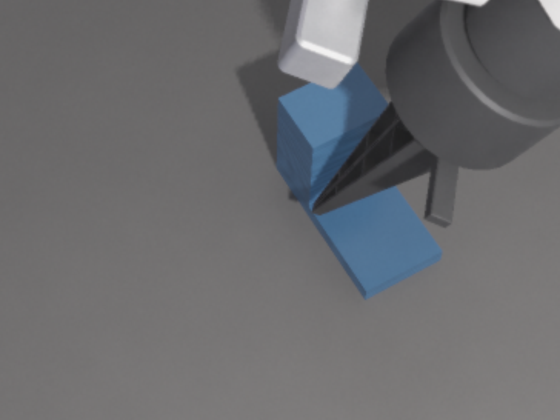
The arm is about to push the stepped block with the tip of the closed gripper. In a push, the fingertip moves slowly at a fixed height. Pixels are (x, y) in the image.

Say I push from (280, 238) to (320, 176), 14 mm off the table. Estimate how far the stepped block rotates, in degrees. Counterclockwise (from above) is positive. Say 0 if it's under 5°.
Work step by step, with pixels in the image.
In the image, it goes mostly up.
The center of mass is at (340, 158). Projected to the push's height, it's at (339, 171).
The push's line passes left of the center of mass.
Pushing up, left of the center of mass, turns it clockwise.
Answer: -15
